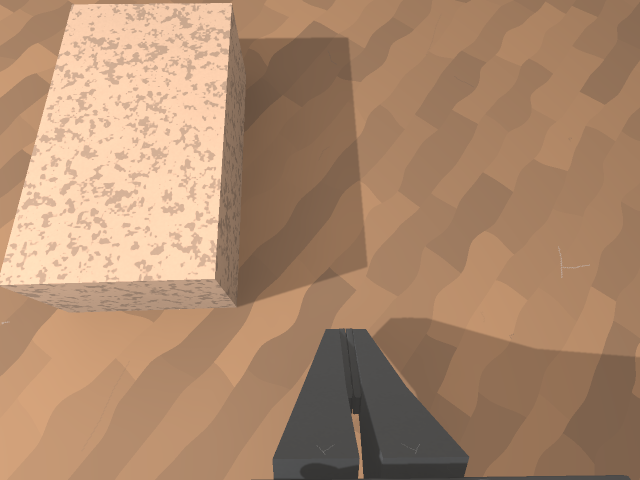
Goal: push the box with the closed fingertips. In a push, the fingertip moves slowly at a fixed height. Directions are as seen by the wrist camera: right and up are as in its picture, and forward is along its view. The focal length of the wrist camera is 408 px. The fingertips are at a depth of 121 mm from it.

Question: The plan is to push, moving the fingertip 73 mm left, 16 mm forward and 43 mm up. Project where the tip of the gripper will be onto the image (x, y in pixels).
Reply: [125, 195]

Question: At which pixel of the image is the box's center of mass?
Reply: [153, 153]

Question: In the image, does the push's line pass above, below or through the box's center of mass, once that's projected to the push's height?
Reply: Below it

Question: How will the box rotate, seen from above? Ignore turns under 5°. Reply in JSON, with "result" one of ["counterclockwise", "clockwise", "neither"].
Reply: {"result": "clockwise"}

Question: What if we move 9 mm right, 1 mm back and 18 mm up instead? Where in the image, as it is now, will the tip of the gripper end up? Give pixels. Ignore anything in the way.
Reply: [376, 275]

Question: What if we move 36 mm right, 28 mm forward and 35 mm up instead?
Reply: [438, 221]

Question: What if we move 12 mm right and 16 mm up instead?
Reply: [384, 282]

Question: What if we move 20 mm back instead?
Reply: [350, 355]

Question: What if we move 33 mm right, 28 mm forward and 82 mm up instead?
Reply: [430, 91]

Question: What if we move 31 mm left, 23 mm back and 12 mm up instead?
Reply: [222, 310]
